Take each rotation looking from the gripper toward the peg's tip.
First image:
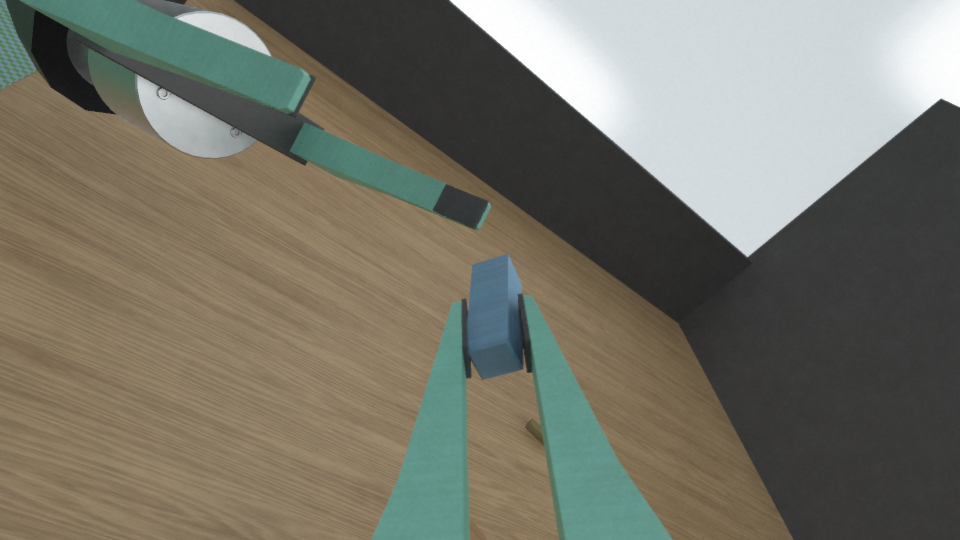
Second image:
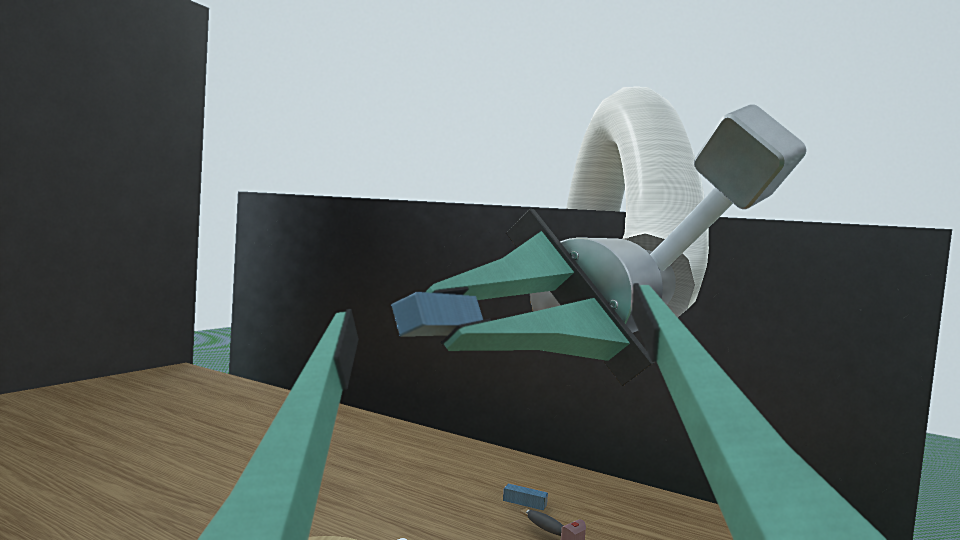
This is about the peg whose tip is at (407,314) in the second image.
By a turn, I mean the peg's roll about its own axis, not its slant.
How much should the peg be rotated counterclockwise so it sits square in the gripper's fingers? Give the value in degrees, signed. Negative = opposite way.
-17
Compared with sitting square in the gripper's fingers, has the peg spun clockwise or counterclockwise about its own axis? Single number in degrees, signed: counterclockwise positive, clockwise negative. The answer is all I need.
17
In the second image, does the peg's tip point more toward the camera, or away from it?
toward
